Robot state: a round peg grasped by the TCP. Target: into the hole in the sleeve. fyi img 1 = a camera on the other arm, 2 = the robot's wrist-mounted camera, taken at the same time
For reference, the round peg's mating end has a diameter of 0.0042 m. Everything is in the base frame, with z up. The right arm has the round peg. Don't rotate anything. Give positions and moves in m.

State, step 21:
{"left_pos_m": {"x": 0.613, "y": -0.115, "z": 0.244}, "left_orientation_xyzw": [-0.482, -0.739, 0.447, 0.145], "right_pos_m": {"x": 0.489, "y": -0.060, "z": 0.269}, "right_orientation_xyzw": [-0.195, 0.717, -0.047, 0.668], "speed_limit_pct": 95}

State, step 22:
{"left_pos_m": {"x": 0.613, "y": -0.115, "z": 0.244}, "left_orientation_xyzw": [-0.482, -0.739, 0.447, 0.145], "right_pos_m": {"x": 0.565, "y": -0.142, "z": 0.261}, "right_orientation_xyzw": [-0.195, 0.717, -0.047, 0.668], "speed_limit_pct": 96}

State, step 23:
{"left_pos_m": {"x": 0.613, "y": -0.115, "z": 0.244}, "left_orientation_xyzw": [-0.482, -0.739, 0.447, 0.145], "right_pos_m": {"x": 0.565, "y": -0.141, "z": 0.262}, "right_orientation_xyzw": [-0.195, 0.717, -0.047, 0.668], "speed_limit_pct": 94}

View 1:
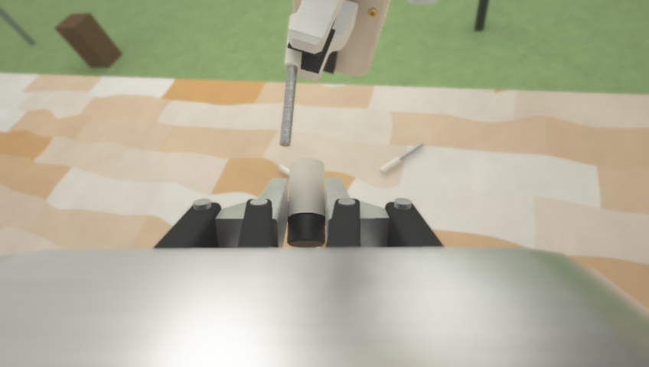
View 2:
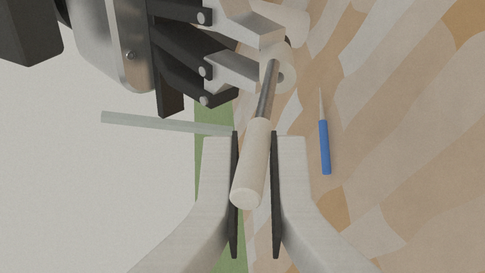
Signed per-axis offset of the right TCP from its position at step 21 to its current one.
{"x": 0.076, "y": -0.081, "z": -0.007}
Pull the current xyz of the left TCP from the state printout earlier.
{"x": 0.613, "y": -0.115, "z": 0.244}
